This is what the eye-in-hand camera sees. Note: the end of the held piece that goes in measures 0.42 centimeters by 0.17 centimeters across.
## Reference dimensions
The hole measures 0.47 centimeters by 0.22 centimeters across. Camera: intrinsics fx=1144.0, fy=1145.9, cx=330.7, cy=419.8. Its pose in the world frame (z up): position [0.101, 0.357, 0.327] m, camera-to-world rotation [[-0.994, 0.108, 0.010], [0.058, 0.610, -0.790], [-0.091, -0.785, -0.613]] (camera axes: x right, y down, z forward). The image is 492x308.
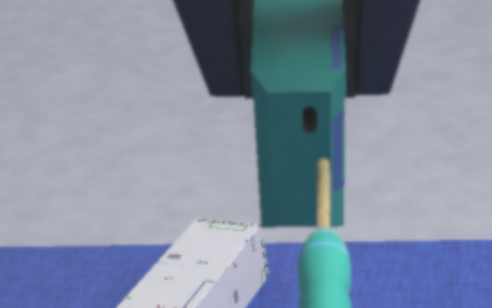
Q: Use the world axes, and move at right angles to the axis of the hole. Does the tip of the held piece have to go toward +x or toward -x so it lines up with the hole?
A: +x
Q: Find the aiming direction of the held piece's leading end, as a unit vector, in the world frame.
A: [-0.07, -0.98, 0.20]
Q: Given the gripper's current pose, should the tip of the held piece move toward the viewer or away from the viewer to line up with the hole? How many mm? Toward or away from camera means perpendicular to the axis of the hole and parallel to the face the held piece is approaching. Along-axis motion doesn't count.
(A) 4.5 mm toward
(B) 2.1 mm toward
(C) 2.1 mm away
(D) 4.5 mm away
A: C
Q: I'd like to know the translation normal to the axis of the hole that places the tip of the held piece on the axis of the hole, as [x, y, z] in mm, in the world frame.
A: [2.0, -0.5, -1.9]
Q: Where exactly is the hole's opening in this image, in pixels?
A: (309, 120)
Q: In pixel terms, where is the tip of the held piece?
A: (323, 170)
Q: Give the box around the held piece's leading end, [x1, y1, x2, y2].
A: [317, 158, 329, 182]
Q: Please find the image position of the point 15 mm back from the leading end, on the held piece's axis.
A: (324, 242)
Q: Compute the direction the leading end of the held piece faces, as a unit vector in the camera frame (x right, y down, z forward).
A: [-0.01, -0.76, 0.65]
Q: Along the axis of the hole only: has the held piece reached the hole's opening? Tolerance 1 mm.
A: no
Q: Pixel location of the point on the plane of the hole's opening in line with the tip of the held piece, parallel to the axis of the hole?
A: (322, 107)
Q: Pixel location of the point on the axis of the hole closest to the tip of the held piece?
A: (310, 183)
